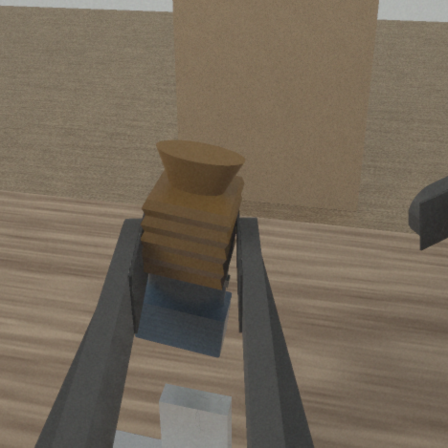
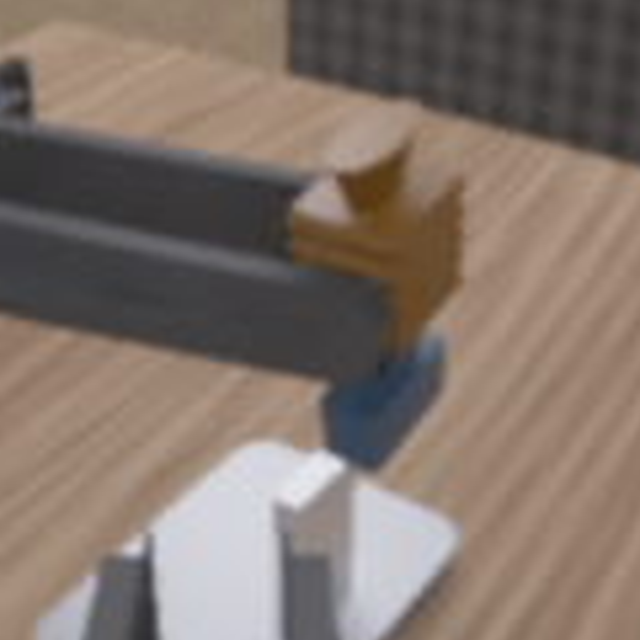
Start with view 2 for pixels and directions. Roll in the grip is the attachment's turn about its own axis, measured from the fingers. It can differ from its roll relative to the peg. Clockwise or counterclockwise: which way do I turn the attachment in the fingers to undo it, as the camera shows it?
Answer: counterclockwise
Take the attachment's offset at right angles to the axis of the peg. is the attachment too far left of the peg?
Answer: no
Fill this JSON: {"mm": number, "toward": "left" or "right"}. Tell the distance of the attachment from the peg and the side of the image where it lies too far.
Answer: {"mm": 13.5, "toward": "right"}
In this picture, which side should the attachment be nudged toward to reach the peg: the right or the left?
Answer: It should be nudged toward the left.
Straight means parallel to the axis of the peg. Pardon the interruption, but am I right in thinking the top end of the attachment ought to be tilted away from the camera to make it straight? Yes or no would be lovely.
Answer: Yes
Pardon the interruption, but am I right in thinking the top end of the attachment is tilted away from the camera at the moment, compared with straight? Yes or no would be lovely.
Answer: No
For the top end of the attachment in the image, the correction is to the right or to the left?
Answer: right
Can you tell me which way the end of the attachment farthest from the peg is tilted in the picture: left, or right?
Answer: Left
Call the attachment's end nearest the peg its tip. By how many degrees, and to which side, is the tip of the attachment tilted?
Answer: 3.7° to the right
